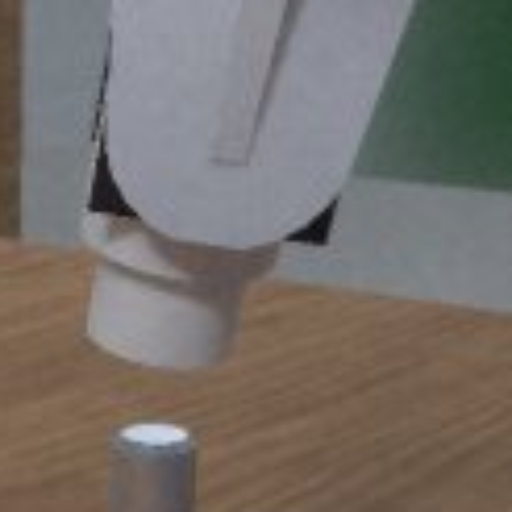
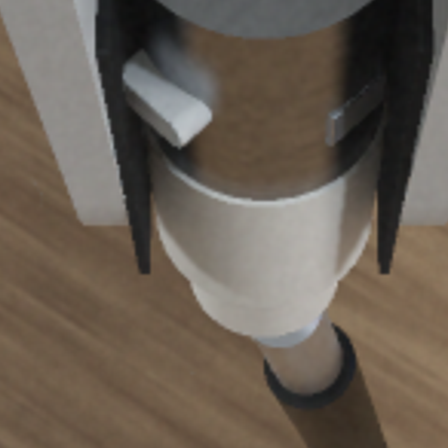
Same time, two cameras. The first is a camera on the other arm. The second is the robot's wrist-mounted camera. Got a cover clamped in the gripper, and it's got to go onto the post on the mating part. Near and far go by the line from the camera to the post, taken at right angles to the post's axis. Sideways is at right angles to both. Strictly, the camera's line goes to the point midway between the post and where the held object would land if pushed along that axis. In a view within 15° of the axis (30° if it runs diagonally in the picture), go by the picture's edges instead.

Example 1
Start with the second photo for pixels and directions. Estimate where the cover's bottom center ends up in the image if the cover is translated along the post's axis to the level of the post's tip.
x=280, y=304
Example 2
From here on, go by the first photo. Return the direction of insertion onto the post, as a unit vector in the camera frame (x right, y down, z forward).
[0.02, 0.95, 0.30]
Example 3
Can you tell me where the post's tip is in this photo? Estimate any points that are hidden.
x=154, y=433
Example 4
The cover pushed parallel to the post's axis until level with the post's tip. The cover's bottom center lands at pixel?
x=154, y=433
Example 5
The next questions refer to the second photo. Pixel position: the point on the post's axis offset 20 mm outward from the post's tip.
x=242, y=225
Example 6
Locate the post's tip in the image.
x=280, y=304
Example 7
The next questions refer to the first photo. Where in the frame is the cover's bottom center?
x=158, y=339
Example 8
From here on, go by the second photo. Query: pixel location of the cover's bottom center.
x=264, y=270
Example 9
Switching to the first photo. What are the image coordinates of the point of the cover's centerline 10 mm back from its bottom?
x=177, y=244
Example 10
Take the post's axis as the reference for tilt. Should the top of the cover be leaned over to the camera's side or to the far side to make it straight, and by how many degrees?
To the far side, 10 degrees.
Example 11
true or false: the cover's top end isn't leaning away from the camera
true
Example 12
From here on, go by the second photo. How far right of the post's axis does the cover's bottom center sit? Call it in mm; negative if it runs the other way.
0.0
